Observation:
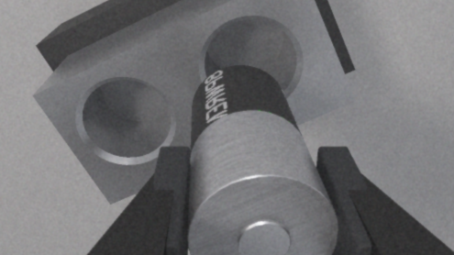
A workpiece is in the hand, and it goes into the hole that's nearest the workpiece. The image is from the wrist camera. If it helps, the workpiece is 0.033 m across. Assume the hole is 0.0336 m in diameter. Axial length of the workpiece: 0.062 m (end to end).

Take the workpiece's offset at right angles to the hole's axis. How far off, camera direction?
11.5 mm too far from the camera.
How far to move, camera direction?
11.5 mm toward the camera.
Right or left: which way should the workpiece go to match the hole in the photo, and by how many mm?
Right, 7.0 mm
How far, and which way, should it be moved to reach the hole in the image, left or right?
7.0 mm right
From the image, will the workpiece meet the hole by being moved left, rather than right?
No
